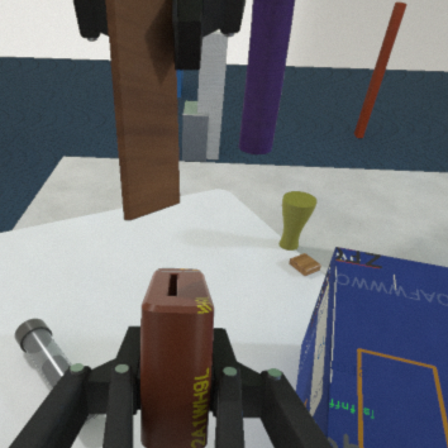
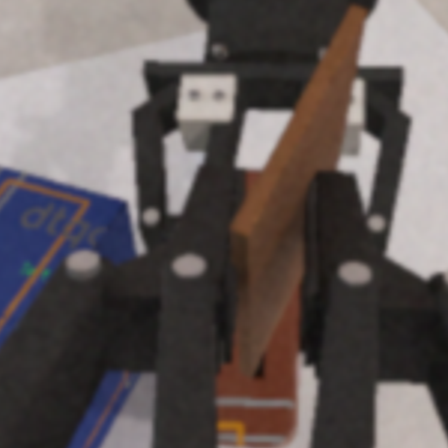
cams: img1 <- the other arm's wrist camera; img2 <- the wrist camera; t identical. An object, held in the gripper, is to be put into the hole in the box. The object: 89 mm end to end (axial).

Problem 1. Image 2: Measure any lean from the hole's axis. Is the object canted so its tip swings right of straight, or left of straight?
Left

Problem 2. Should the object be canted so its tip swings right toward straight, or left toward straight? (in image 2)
Right

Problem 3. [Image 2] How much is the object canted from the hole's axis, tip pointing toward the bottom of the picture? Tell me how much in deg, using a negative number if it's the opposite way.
7.4

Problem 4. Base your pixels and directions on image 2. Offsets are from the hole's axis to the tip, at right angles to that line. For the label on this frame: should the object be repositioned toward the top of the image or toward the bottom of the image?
Top

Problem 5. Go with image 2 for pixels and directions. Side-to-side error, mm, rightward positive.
7.3 mm

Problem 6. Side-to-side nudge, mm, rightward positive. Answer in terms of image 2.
-7.3 mm

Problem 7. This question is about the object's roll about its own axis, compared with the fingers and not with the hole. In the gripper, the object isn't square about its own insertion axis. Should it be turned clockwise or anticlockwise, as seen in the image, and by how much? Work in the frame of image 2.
anticlockwise, 23.5°

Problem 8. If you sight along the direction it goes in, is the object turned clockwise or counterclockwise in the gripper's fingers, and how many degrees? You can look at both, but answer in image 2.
Clockwise, 23.5 degrees

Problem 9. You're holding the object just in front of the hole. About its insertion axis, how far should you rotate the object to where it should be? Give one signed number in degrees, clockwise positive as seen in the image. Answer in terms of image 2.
-23.5°
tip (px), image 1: [155, 211]
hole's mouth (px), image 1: [173, 283]
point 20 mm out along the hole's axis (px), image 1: [174, 230]
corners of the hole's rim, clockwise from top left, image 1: [170, 273], [177, 273], [176, 296], [167, 295]
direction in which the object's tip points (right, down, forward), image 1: [0.03, 0.93, 0.38]
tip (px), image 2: [285, 294]
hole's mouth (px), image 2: [261, 295]
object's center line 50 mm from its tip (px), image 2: [293, 213]
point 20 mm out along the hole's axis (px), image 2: [256, 281]
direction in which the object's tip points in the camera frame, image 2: [-0.04, 0.46, 0.89]
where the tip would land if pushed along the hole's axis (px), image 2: [289, 311]
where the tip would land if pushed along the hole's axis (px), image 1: [154, 280]

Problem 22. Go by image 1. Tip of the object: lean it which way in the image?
Left

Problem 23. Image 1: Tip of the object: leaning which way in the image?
Right
